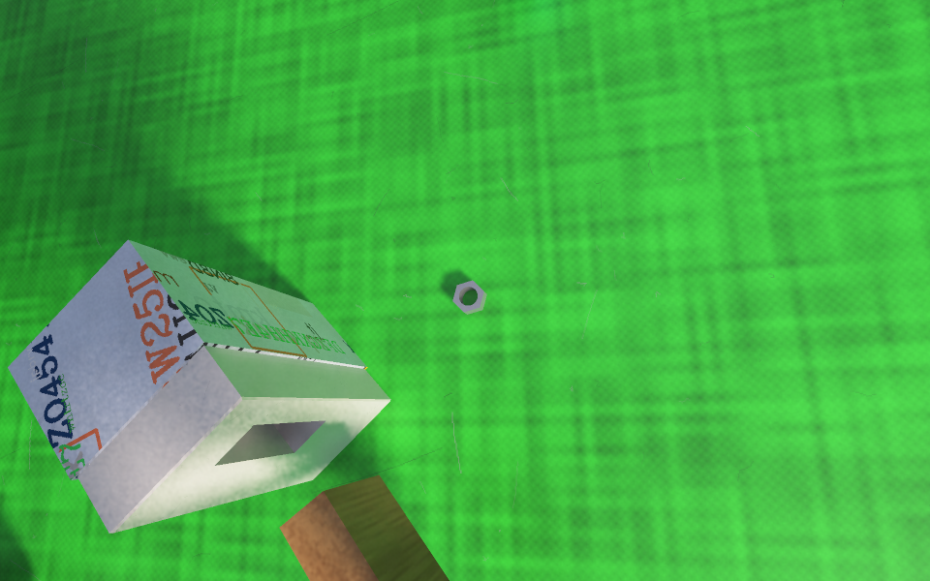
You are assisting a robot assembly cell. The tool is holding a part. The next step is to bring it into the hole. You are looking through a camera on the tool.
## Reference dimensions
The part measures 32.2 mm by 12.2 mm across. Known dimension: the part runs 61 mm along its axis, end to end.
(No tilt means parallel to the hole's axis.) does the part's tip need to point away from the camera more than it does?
yes
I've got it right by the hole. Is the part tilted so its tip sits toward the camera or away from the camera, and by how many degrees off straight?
Tip toward the camera, 2.3°
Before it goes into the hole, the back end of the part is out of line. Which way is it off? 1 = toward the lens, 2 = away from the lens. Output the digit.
2
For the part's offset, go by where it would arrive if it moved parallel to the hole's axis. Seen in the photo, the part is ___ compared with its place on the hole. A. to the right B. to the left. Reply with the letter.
A
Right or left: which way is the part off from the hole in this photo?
It's off to the right.
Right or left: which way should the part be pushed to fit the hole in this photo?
It should be pushed to the left.
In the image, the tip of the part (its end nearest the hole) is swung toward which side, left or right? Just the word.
right
